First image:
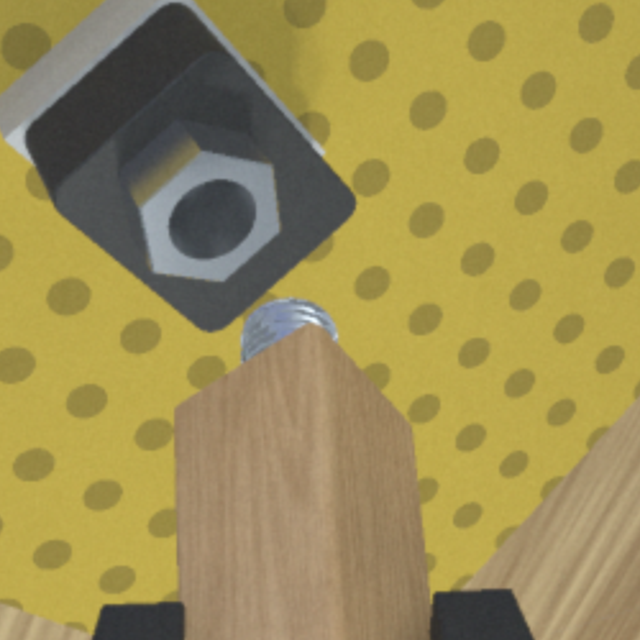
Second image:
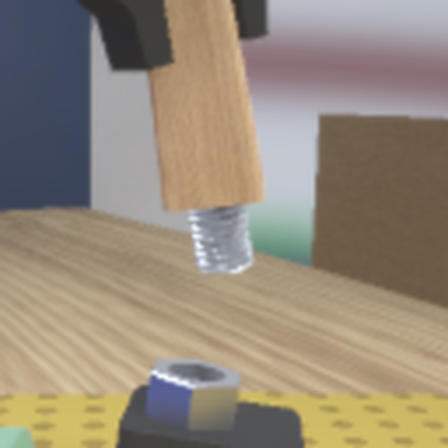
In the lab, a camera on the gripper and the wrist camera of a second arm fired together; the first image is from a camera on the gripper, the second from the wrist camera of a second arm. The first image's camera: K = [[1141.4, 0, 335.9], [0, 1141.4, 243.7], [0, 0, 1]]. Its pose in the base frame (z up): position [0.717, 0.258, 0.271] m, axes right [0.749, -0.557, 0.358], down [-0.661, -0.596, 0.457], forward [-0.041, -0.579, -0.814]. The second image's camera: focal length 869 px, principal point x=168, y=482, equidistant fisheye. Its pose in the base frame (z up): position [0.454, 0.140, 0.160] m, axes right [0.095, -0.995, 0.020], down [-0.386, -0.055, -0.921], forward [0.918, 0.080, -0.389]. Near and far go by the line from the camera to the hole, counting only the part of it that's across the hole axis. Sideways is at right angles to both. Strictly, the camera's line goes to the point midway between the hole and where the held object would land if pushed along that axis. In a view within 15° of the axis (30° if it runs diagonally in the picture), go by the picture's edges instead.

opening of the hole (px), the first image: x=213, y=220
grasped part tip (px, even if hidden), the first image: x=289, y=335
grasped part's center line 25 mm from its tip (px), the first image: x=295, y=436
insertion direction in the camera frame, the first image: [-0.42, -0.52, 0.74]
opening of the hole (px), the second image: x=196, y=371
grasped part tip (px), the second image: x=225, y=265
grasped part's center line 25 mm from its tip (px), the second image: x=213, y=180
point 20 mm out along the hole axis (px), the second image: x=207, y=304
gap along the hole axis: 0.0321 m
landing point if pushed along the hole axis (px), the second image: x=208, y=374
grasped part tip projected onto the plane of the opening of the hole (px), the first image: x=220, y=233
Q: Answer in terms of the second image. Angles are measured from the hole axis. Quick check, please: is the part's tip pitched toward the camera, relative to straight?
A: No
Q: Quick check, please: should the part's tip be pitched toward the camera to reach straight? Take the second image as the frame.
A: Yes
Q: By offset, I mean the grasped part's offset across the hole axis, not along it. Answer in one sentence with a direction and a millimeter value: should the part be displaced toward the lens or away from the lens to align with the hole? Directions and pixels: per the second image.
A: It should be displaced 0.8 mm away from the lens.
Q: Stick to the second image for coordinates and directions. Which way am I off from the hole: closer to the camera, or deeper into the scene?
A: Closer to the camera.
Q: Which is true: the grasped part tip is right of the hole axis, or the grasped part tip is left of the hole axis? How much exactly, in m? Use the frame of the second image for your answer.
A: 0.0034 m right
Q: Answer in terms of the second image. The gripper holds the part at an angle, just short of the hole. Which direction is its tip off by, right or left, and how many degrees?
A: Right, 15 degrees
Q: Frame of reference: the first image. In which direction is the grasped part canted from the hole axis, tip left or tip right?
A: right
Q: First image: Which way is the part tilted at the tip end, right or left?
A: Right
